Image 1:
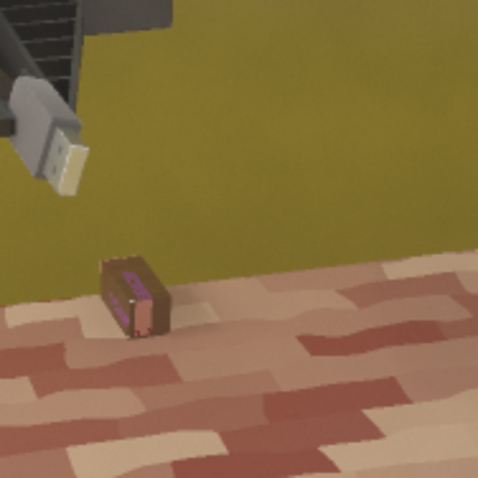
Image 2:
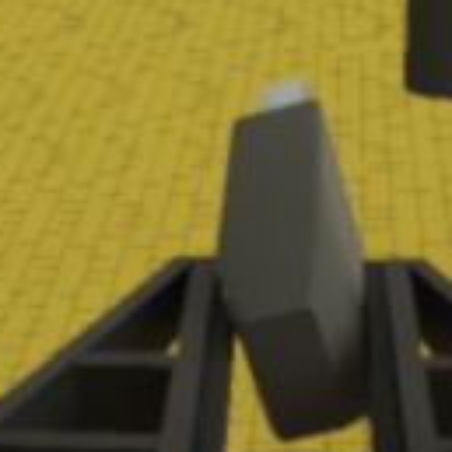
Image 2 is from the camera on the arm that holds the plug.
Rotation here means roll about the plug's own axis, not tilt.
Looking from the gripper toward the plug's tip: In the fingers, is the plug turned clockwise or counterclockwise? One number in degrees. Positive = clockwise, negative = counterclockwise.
-16
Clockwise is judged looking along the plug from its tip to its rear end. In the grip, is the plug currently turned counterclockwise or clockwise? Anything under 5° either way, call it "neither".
clockwise
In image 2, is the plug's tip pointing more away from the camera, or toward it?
away
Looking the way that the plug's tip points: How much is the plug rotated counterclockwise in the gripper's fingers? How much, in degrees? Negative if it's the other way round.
16
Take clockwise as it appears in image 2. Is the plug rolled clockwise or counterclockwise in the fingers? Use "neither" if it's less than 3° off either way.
counterclockwise
